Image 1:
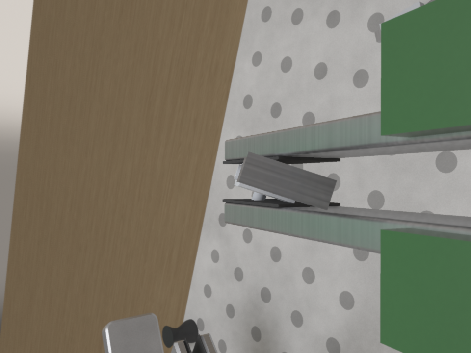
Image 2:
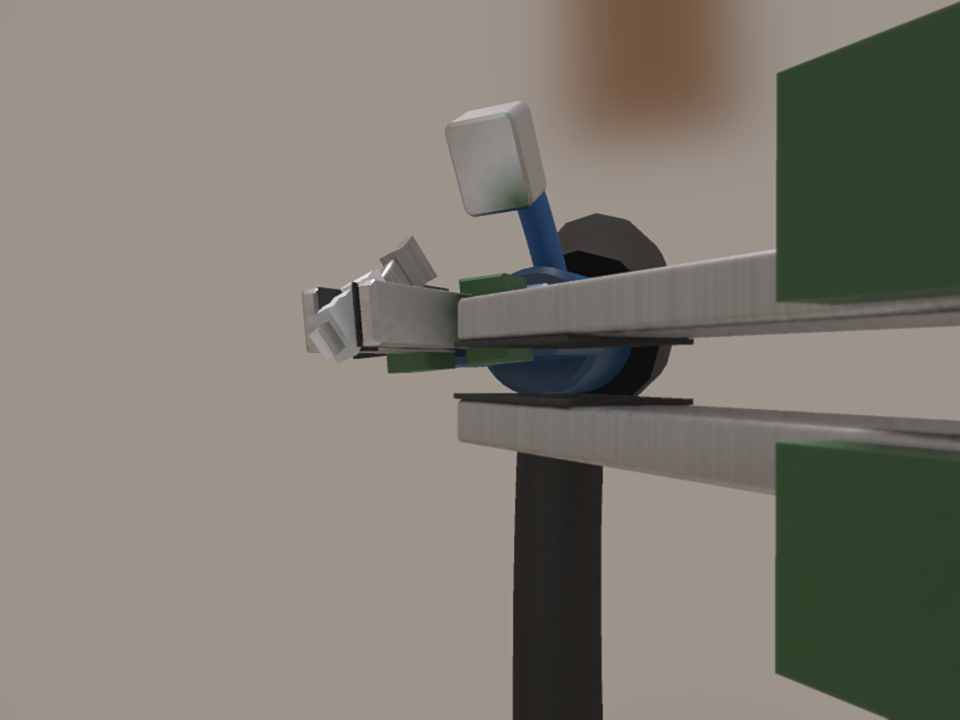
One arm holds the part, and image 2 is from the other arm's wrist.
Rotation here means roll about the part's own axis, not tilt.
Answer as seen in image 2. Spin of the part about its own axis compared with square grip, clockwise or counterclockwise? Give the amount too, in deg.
counterclockwise, 17.7°
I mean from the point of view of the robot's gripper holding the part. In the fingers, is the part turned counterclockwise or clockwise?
clockwise
